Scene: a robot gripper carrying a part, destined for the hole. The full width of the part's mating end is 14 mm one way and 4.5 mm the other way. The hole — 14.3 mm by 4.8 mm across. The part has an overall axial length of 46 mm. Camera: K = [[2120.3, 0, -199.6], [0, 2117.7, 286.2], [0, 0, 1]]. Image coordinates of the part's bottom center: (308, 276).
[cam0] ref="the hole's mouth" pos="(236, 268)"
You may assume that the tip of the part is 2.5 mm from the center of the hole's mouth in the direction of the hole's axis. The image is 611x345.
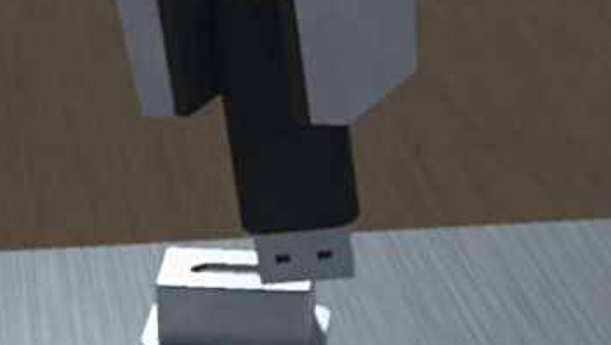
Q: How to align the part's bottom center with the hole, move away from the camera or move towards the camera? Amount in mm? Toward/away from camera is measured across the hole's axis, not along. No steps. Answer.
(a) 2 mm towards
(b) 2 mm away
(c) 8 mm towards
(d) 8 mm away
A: d
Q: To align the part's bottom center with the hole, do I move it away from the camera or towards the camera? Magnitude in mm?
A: 8 mm away
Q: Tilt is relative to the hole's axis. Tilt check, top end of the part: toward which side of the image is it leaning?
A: Left
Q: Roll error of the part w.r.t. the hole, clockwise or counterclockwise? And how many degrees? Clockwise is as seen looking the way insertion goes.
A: 0°
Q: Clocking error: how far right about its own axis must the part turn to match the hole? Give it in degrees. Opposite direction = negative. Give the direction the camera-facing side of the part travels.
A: 0
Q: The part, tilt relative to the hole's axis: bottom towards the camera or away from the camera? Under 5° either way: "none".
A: none
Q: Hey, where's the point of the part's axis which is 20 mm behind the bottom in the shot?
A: (291, 154)
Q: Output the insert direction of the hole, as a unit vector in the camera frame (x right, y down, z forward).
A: [0.08, 0.91, 0.41]
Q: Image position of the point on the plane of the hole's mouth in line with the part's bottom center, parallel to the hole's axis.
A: (308, 291)
